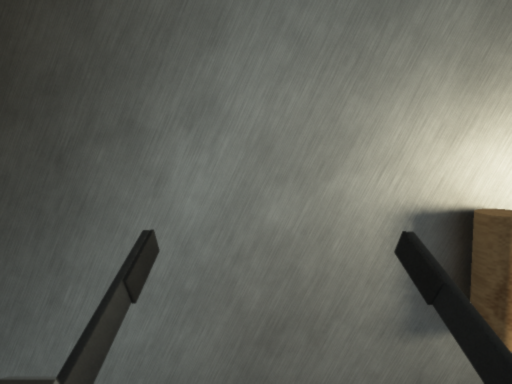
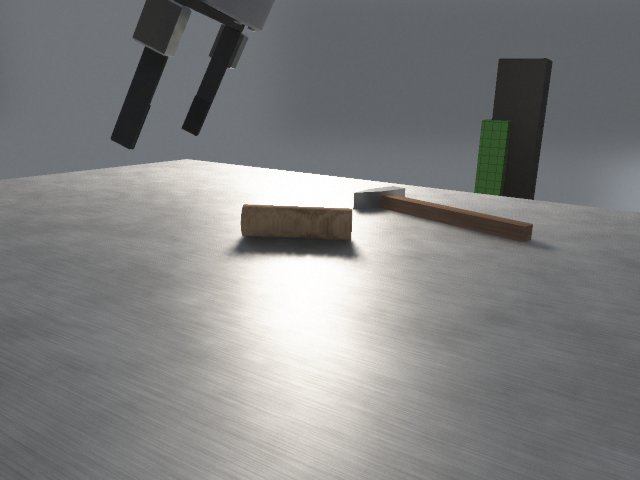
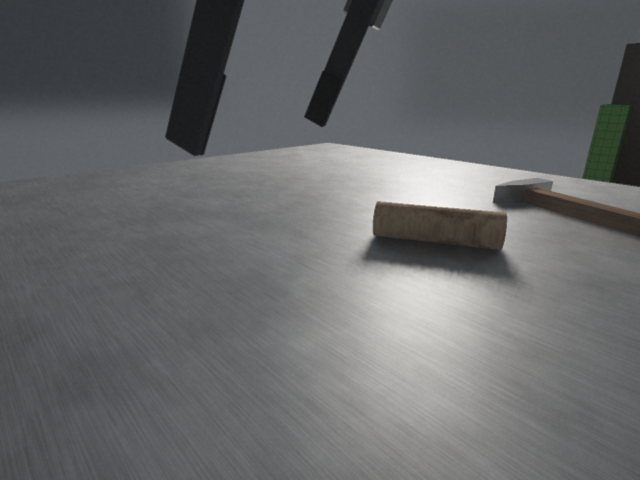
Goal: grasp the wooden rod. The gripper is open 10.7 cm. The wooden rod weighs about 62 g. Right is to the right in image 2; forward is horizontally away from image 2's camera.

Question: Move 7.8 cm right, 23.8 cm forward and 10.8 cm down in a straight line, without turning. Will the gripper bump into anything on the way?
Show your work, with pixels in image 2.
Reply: Path of the gripper's tip: [160, 137] to [293, 219]
Height above the table: 11.7 cm to 0.9 cm
After 26.3 cm, a finger hits the wooden rod at [277, 225].
Answer: Yes
